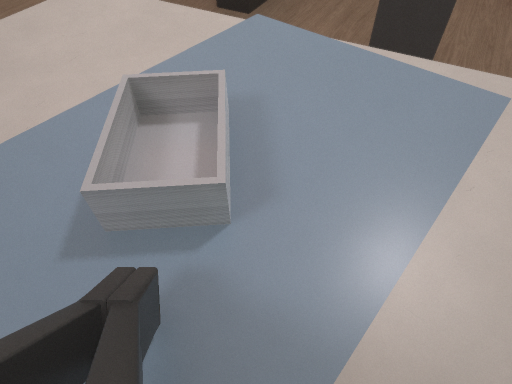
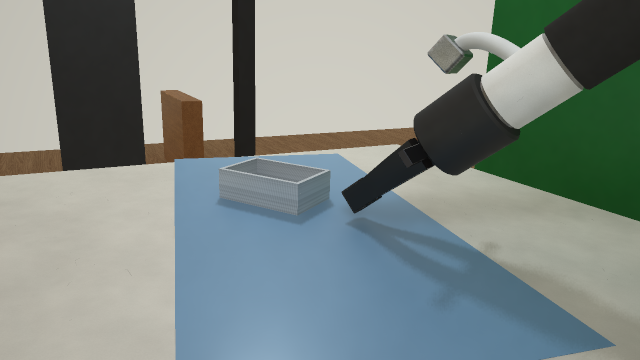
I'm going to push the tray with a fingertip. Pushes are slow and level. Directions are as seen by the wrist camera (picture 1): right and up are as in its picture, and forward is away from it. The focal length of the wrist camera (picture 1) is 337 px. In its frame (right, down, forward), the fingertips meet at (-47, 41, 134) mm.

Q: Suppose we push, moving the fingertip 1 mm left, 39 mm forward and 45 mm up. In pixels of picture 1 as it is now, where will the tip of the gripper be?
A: (163, 184)

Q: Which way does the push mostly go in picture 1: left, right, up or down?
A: up

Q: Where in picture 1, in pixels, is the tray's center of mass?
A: (172, 147)

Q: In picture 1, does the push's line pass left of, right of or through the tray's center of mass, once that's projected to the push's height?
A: Through it

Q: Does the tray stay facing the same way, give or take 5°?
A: Yes.

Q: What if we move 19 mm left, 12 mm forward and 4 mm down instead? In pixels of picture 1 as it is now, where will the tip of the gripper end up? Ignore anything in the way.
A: (104, 295)

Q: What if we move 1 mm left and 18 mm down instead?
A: (137, 342)
